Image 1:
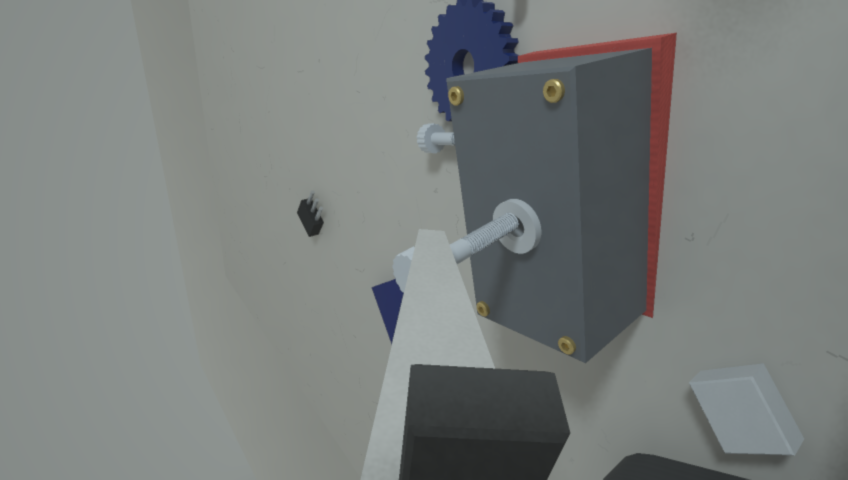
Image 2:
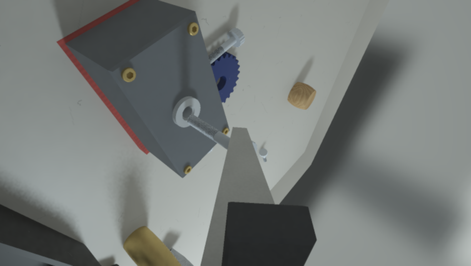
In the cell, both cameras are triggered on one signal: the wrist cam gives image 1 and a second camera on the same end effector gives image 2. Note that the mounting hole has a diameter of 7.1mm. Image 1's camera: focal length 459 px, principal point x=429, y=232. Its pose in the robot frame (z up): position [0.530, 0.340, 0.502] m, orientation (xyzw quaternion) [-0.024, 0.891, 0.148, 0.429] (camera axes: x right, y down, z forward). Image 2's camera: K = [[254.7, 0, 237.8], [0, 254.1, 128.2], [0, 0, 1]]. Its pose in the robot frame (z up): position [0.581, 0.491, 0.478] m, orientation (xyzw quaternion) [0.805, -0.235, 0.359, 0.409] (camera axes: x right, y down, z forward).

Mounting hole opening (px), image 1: x=513, y=227
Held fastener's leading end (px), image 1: x=511, y=221
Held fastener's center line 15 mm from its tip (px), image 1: x=478, y=240
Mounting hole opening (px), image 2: x=188, y=113
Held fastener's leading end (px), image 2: x=191, y=119
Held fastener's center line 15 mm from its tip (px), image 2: x=209, y=131
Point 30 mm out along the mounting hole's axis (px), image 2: x=229, y=137
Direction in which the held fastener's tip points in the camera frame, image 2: [-0.73, -0.43, 0.53]
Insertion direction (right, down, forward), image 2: [-0.76, -0.43, 0.49]
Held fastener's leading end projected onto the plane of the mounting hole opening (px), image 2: x=188, y=118
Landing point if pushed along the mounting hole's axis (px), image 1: x=515, y=219

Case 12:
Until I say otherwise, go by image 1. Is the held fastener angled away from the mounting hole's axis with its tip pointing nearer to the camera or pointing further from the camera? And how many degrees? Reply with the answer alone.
1° further

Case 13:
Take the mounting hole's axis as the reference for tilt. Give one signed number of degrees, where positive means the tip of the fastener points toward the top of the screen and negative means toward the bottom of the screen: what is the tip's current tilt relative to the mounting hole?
3

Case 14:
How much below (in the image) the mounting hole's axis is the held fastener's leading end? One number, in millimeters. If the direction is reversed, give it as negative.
-2.2

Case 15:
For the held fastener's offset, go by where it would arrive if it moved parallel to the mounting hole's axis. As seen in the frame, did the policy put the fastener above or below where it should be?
Above

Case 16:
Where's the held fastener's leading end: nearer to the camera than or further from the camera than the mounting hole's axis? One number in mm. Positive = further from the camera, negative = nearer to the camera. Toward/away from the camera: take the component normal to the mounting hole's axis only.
-2.6

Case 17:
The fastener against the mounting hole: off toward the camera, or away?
toward the camera

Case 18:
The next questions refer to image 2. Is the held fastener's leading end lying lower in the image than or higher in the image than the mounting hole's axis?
Lower

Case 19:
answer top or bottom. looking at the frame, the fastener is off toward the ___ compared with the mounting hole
bottom

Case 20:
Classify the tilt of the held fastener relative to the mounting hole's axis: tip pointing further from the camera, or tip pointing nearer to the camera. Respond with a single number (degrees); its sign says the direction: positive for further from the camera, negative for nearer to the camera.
+3

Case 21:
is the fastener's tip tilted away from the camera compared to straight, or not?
yes
